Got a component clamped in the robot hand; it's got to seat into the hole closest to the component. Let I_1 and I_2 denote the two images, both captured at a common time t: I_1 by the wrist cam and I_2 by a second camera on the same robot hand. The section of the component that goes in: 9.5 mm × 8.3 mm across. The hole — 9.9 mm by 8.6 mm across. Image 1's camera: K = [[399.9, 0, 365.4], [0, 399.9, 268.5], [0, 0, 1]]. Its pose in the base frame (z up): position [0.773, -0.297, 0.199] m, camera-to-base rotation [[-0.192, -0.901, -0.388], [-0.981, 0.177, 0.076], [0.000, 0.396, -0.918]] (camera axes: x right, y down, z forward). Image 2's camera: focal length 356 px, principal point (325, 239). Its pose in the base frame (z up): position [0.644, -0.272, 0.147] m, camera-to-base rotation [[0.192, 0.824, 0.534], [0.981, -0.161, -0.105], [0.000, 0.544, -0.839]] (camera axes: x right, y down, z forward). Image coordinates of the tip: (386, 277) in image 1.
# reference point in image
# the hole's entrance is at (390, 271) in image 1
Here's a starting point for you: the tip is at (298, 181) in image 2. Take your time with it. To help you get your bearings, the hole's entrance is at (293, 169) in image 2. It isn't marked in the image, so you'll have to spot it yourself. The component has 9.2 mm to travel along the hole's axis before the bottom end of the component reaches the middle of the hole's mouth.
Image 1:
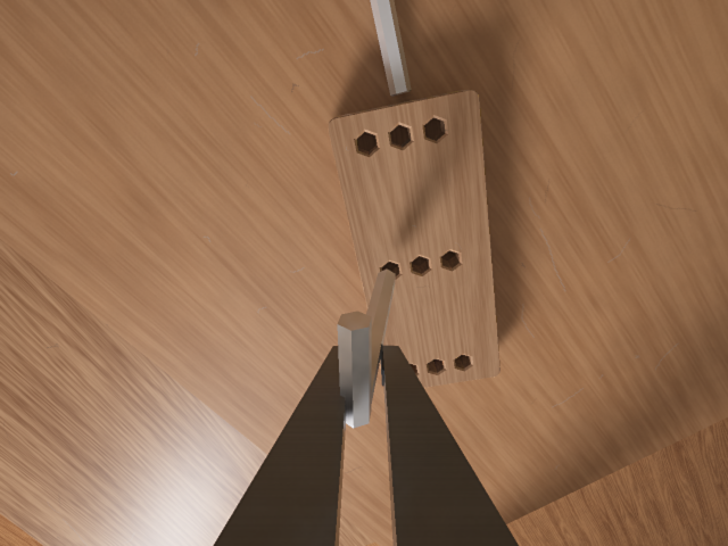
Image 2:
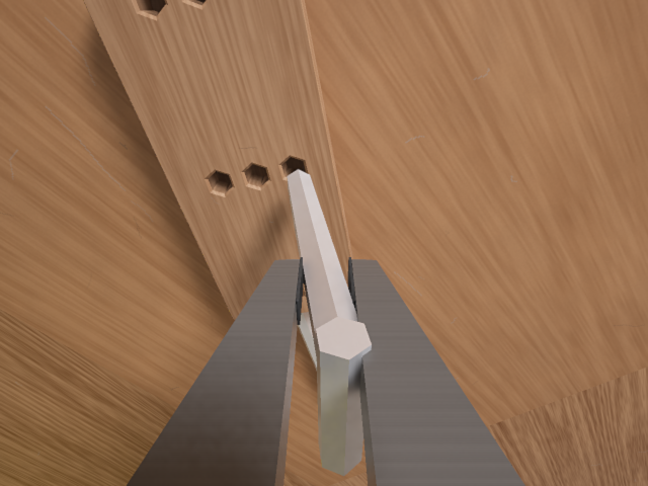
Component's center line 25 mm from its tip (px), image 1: (380, 304)
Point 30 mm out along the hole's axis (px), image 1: (394, 299)

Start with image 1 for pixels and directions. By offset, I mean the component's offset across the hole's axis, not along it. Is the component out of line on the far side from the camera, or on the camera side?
On the camera side, 1.0 mm.

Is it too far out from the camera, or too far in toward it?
Too far in toward the camera, 1.0 mm.
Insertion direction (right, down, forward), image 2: [0.00, -0.54, 0.84]

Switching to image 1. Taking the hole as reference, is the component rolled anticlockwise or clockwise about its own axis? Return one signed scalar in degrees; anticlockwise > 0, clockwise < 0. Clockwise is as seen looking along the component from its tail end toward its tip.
-11

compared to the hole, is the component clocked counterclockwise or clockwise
clockwise
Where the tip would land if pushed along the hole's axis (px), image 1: (385, 269)
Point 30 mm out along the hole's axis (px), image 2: (286, 206)
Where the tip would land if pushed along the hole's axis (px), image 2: (300, 171)
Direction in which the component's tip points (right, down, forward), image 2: [-0.16, -0.50, 0.85]

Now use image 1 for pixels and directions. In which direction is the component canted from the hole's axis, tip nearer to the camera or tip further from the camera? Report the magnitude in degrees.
1° nearer

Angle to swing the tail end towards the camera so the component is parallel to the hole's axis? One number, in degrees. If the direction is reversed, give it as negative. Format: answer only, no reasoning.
1

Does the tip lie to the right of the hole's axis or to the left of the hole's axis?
Left
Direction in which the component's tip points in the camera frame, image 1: [0.16, -0.43, 0.89]
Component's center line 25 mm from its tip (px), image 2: (305, 210)

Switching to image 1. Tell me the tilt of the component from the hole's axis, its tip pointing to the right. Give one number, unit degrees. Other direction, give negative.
9

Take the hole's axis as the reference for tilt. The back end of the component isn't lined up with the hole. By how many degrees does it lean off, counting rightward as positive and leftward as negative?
-9°
